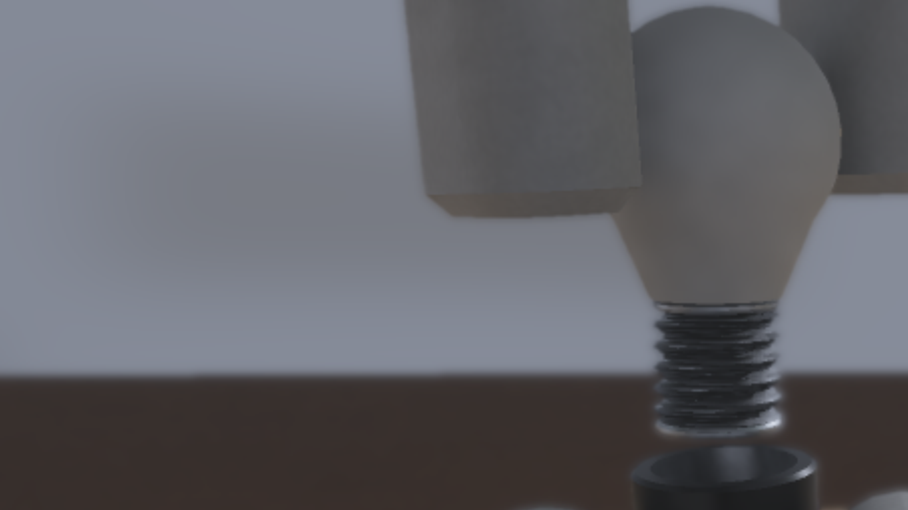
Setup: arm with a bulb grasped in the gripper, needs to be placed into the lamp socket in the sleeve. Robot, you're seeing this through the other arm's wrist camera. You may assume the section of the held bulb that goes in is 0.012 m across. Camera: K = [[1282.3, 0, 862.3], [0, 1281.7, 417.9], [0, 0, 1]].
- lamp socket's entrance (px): [724, 463]
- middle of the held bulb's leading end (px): [718, 428]
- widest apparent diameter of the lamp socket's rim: 147 px
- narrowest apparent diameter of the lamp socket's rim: 35 px
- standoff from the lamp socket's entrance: 1 mm
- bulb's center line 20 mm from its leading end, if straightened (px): [706, 208]
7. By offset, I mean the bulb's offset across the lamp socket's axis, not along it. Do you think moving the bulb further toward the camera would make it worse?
No
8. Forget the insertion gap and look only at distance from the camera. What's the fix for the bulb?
Move it toward the camera.
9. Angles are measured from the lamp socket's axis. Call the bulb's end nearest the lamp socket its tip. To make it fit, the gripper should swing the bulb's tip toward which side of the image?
Right
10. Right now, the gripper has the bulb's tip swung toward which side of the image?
Left
